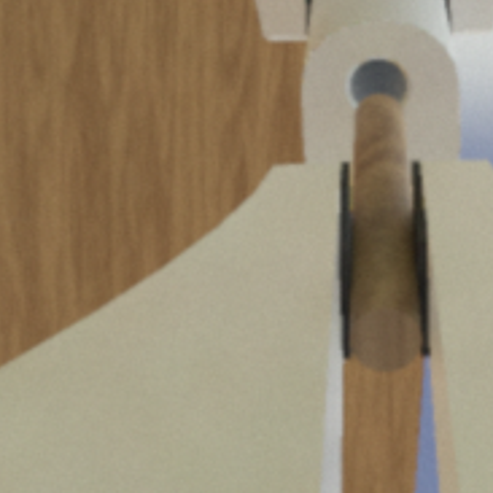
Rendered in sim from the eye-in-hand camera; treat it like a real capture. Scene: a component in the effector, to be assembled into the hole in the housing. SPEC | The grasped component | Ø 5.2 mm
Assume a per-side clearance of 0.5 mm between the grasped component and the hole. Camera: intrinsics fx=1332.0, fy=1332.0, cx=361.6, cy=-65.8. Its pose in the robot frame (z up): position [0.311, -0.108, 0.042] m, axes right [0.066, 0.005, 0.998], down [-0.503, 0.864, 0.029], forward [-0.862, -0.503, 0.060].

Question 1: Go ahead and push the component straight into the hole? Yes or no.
Yes. It's lined up and straight, so guide it straight in.

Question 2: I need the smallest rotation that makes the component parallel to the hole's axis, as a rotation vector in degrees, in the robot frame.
[0, 0, 0]

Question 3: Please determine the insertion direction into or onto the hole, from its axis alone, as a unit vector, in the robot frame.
[-0.71, -0.71, 0.05]
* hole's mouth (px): (378, 87)
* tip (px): (379, 117)
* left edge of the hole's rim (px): (349, 88)
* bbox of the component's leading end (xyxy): [354, 94, 404, 141]
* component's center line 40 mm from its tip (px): (385, 329)
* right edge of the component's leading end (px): (404, 117)
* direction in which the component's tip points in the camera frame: [0.00, -0.25, 0.97]
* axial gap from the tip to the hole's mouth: 9 mm
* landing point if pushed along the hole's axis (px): (378, 87)
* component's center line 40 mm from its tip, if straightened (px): (385, 329)
